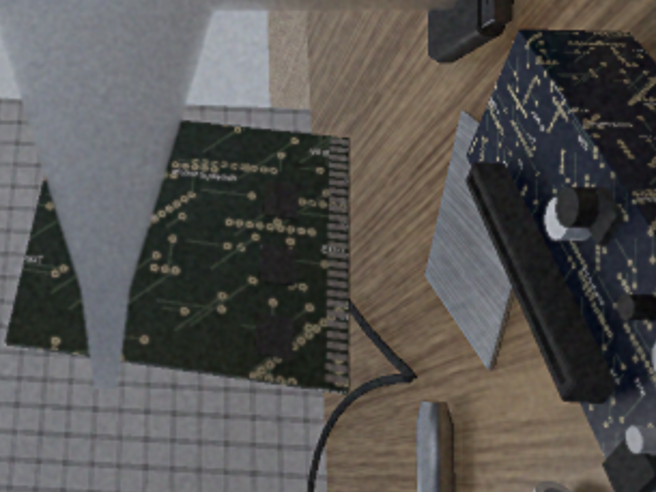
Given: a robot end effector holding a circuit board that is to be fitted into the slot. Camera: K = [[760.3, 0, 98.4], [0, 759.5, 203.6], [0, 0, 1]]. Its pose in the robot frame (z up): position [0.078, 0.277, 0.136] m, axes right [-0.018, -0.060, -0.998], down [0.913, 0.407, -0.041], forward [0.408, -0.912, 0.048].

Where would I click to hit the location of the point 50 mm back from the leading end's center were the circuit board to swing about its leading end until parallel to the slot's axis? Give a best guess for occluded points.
(83, 243)
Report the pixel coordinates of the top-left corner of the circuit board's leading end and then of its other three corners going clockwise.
(349, 140), (349, 388), (347, 391), (347, 145)
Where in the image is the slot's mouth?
(510, 266)
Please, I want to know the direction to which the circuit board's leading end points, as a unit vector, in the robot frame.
[0.04, 0.10, -0.99]
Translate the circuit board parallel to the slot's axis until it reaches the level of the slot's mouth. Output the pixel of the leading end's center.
(530, 263)
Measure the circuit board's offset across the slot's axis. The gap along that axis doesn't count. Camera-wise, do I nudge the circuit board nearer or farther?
farther
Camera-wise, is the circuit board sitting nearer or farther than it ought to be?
nearer
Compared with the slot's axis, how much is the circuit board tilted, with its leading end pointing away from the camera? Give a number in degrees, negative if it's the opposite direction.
-4
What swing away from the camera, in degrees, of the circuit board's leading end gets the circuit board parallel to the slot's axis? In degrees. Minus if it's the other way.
4
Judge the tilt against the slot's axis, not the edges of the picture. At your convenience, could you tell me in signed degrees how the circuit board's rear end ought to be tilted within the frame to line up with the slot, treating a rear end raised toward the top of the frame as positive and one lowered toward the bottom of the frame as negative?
-5°
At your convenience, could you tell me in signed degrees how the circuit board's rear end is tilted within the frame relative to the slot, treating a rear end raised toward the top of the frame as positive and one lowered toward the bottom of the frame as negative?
+5°
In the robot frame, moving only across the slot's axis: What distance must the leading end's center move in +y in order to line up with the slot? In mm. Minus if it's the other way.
-6.2
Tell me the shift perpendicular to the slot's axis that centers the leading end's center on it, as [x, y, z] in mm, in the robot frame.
[4.1, -6.2, 0.0]
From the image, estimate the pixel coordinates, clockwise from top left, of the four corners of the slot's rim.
(472, 174), (565, 378), (560, 384), (469, 181)
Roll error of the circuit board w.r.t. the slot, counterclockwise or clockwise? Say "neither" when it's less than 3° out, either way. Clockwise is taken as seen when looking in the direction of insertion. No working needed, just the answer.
Clockwise
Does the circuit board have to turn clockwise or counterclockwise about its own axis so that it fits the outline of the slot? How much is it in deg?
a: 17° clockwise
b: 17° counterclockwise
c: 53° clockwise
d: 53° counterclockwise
b
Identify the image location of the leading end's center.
(348, 255)
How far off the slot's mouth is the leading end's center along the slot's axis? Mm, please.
33.3 mm
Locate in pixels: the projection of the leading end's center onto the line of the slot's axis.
(338, 259)
